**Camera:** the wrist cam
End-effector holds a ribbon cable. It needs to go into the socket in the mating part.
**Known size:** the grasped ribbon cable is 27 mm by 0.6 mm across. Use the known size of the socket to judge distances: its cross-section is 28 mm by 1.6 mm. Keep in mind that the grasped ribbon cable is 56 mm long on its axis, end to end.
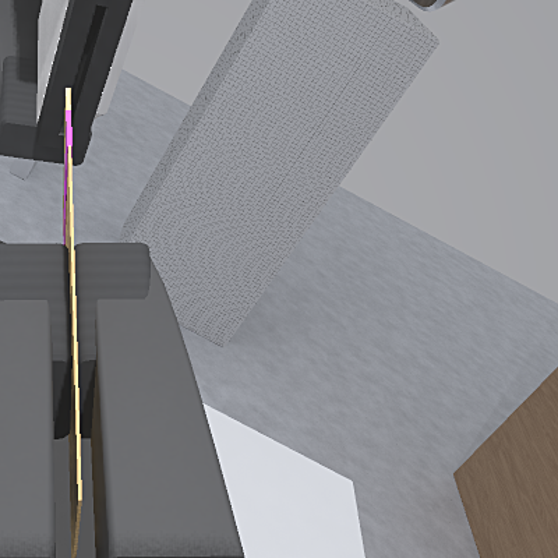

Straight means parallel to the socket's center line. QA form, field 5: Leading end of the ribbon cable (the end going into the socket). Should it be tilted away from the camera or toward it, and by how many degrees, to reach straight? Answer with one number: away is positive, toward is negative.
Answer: 2°
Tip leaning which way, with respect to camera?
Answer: Toward the camera.
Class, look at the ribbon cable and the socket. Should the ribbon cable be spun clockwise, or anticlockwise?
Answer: clockwise
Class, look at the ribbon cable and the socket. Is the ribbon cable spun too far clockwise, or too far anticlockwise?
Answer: anticlockwise
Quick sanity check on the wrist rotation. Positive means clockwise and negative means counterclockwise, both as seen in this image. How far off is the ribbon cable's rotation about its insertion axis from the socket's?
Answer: -11°
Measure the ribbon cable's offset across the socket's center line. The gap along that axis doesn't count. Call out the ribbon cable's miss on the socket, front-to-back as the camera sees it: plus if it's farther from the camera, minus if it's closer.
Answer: -9.7 mm
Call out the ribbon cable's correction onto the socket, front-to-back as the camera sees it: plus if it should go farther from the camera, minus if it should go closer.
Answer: +9.7 mm
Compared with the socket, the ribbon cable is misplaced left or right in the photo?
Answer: Left
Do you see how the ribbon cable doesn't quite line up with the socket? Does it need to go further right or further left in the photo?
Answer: It needs to go further right.
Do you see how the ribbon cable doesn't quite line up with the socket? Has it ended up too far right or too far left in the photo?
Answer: It's ended up too far left.
